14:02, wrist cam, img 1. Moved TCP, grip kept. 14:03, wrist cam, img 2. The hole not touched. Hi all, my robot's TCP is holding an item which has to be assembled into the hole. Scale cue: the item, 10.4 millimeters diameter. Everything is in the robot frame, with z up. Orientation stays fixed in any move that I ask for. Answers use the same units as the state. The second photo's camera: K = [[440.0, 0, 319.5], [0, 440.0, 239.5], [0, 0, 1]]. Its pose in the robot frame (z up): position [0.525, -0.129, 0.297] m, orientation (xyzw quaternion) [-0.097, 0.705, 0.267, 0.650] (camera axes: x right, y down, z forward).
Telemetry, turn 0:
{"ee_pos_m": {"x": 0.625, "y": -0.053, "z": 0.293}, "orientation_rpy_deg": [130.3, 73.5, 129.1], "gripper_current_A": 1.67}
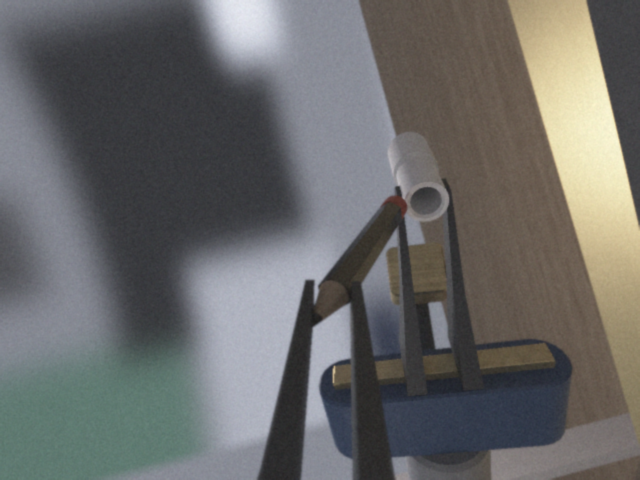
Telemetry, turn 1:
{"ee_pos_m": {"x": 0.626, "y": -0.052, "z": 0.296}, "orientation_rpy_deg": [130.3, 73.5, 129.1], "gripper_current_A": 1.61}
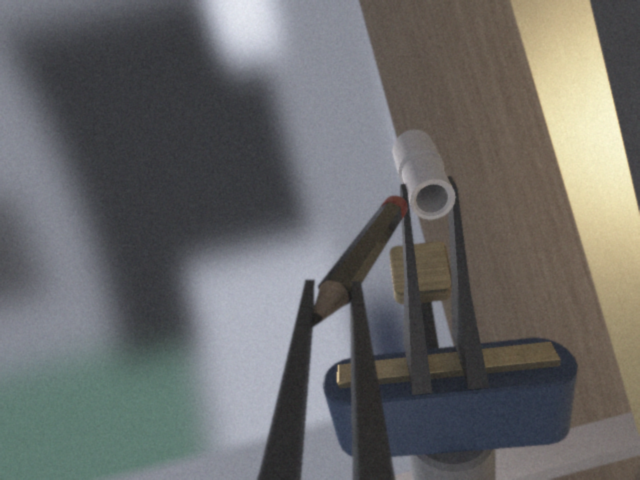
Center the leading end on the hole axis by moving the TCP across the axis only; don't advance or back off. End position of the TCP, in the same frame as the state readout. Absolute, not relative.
{"x": 0.623, "y": -0.050, "z": 0.280}
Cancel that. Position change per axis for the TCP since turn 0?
{"x": 0.001, "y": 0.001, "z": 0.003}
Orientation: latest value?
[130.3, 73.5, 129.1]
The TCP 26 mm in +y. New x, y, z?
{"x": 0.626, "y": -0.026, "z": 0.296}
